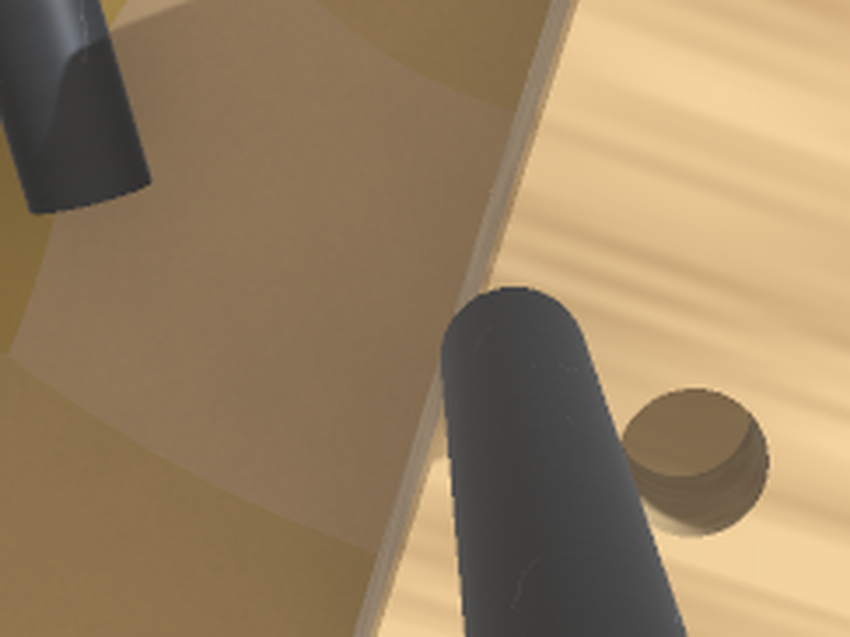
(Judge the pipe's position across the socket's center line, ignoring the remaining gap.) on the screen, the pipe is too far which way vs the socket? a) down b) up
b
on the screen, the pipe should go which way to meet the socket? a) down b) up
a
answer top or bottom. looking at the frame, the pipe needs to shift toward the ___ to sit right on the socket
bottom
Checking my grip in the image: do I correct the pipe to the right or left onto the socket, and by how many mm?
Right, 14 mm
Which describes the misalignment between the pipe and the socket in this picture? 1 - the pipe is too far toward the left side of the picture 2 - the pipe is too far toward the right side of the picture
1
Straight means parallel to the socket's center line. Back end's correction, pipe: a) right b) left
b
